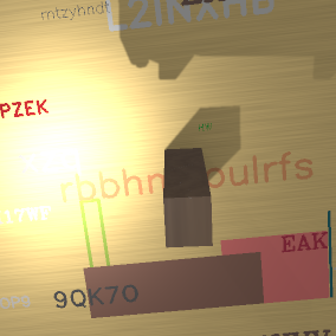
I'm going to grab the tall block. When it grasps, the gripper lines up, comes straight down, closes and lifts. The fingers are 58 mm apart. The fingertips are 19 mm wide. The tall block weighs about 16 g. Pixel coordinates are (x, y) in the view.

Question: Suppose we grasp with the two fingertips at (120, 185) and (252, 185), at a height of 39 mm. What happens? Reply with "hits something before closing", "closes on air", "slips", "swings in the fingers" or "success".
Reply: success
